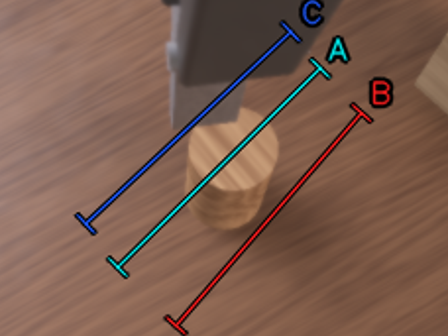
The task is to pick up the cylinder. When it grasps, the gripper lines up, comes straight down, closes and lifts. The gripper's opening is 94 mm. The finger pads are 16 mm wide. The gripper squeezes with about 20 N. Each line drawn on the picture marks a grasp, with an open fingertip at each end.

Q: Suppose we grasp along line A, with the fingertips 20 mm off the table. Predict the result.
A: It's held firmly, and lifts cleanly.
